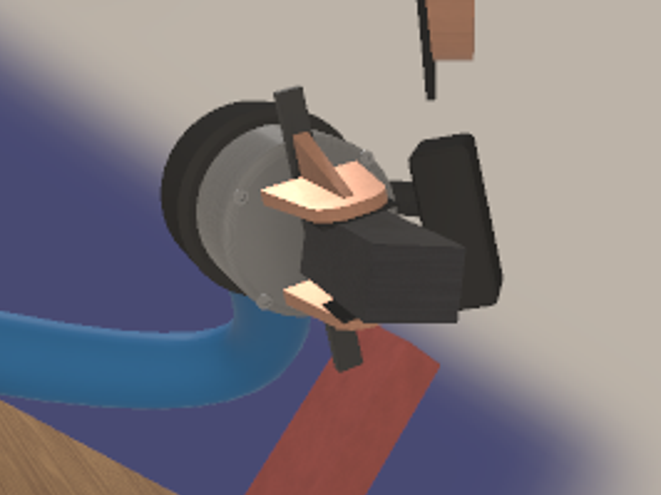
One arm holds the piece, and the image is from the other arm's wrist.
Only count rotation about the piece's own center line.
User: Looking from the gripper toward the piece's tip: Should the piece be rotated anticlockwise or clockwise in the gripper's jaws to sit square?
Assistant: clockwise
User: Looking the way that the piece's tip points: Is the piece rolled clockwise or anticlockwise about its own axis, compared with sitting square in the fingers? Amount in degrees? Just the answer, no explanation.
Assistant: 20° anticlockwise
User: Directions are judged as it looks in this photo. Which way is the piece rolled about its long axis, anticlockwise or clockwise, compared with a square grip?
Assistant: clockwise
